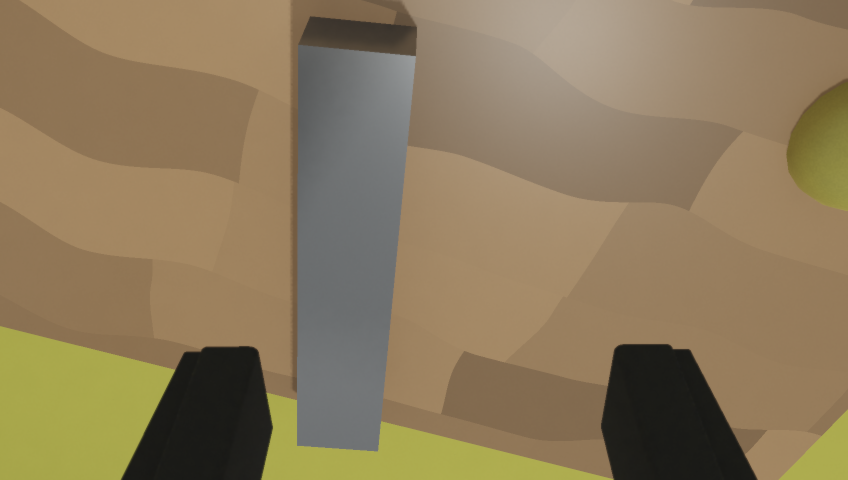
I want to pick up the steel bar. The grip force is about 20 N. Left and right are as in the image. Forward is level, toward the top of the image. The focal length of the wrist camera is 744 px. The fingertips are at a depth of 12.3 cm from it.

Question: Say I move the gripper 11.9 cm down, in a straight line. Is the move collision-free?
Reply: No.

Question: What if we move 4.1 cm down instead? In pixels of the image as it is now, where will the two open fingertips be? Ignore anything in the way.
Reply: [302, 247] and [568, 245]

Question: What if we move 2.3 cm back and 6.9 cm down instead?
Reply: [325, 259] and [542, 257]
